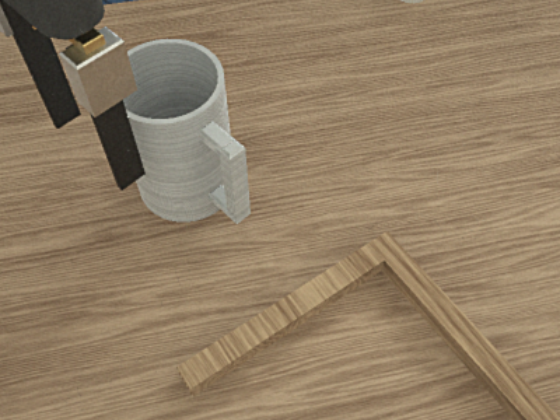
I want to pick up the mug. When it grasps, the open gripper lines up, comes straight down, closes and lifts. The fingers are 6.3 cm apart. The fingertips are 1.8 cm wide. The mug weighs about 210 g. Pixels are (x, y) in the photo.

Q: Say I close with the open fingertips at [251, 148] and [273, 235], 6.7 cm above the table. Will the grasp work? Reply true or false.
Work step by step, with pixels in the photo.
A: Way in: clear.
The fingers overlap it by 2.4 cm from their tips.
They only catch its edge, so the first finger pushes it aside.
Answer: false
